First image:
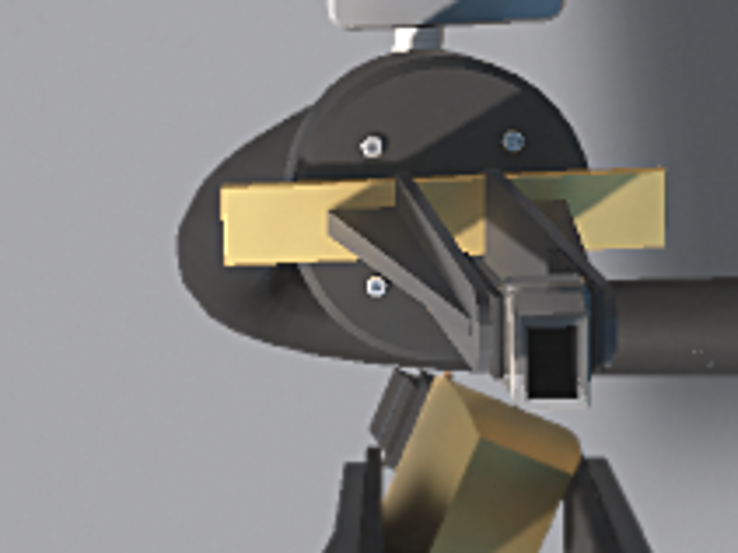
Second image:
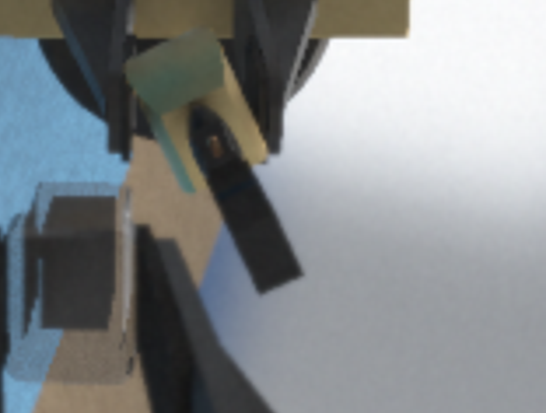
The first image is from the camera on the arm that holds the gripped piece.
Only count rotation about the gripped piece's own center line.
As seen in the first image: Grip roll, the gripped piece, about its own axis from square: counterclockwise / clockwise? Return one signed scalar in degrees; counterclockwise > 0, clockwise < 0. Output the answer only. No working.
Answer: -25
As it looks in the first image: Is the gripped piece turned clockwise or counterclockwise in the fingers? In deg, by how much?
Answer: clockwise, 25 degrees
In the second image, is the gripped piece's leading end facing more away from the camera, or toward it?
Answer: toward
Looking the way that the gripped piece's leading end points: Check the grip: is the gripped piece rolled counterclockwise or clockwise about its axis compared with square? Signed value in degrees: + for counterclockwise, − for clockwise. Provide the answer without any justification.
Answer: -25
